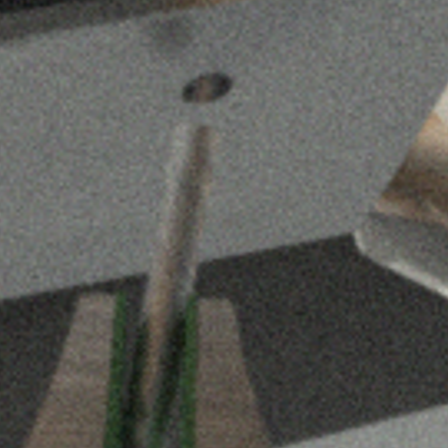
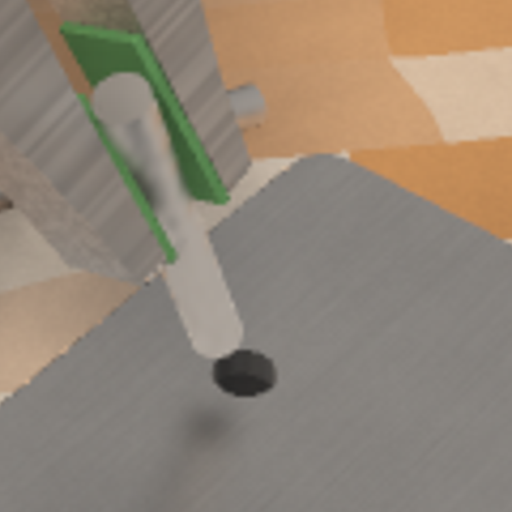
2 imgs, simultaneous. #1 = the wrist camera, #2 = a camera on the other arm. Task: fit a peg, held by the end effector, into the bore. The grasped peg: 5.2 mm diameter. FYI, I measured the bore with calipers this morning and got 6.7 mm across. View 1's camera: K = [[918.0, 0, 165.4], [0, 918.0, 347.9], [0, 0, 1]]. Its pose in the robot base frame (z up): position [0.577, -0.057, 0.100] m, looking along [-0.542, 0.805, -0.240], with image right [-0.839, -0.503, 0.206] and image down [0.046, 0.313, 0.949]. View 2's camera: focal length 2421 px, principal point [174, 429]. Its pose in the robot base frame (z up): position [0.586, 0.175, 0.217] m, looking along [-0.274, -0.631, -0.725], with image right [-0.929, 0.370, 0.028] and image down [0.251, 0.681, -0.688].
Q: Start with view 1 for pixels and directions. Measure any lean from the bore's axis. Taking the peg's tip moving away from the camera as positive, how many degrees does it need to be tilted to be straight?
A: -4°
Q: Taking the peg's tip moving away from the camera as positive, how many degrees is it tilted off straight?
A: 4°
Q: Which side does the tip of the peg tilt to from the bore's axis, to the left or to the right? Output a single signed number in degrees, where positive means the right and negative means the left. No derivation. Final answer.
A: 21
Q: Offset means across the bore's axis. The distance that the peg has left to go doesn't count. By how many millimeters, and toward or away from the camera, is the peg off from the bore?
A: 2.2 mm toward the camera.
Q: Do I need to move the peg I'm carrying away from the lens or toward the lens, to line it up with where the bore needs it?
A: I need to move it away from the lens.
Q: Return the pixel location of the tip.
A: [196, 134]
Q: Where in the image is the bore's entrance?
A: [207, 89]
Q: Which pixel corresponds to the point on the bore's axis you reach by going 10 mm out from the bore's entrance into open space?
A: [225, 163]
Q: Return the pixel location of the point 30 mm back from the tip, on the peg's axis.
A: [153, 380]
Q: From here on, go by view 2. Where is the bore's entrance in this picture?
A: [244, 373]
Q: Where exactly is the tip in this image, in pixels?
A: [217, 334]
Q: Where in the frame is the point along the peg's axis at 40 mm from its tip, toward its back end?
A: [125, 109]
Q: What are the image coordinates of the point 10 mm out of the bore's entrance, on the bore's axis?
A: [249, 301]
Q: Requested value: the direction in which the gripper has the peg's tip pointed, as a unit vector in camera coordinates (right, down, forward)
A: [0.21, 0.44, 0.87]
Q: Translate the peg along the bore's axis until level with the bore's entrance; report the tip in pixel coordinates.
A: [214, 380]
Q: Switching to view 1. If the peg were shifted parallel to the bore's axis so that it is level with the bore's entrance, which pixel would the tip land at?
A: [185, 85]
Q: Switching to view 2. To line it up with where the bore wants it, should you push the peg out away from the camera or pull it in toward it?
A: Push out
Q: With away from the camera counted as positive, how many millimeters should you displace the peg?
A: 1.3 mm
